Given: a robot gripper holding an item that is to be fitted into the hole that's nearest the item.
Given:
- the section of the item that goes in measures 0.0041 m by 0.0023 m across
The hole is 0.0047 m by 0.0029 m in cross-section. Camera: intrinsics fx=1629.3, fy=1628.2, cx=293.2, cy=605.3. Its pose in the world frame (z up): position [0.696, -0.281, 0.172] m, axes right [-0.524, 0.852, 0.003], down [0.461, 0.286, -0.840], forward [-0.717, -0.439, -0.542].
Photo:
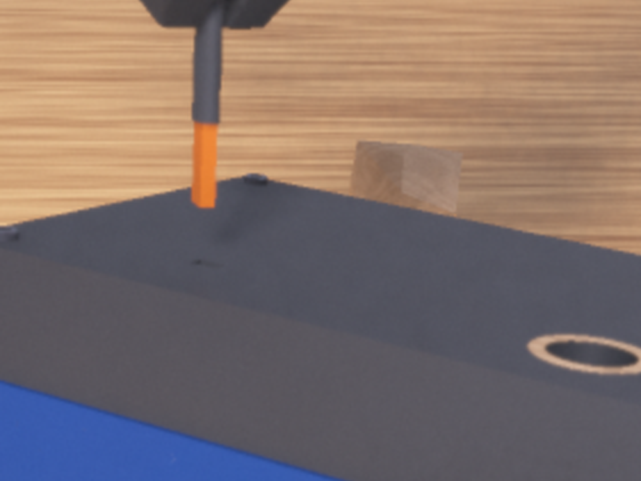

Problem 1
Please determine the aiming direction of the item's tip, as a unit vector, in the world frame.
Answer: [0.12, 0.01, -0.99]
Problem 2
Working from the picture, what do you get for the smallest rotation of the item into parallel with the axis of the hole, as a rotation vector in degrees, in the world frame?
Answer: [-1, -2, 0]
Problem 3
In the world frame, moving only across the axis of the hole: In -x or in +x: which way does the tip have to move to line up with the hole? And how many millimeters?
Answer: -x, 2.1 mm
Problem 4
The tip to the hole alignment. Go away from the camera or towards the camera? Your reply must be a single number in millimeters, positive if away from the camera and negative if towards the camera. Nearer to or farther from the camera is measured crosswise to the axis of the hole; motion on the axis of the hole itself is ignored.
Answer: +1.7
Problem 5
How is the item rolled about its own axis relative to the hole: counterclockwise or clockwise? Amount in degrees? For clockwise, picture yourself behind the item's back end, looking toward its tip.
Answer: Can't tell exactly from this view: probably between 71.0 degrees clockwise and 32.0 degrees clockwise. A closer look or another angle would help.
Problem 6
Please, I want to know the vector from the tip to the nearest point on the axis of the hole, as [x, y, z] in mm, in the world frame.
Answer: [-2.1, 0.1, -0.3]
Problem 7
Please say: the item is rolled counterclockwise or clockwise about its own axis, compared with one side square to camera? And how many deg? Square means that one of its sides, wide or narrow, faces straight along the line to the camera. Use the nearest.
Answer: Hard to tell from this view: somewhere between 2.0 degrees counterclockwise and 41.0 degrees counterclockwise. A closer look or another angle would help.
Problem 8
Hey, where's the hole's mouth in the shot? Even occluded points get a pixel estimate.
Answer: [207, 263]
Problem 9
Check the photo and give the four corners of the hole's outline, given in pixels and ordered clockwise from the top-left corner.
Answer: [190, 262], [200, 259], [225, 265], [215, 268]
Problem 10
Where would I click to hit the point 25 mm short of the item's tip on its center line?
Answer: [208, 28]
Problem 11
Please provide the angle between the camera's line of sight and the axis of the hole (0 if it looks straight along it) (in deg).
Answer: 76.6 degrees
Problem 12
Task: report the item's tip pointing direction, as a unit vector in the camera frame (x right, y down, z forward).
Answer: [-0.06, 0.89, 0.45]
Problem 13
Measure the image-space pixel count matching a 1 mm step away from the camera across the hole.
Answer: 1.6
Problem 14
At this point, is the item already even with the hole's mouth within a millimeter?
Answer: No
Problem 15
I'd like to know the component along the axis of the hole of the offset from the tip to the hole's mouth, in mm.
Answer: 9.3 mm
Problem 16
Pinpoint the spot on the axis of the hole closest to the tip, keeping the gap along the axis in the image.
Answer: [211, 202]
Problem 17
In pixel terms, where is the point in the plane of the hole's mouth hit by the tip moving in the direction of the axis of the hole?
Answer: [199, 266]
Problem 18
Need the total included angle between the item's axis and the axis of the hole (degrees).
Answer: 2.3 degrees
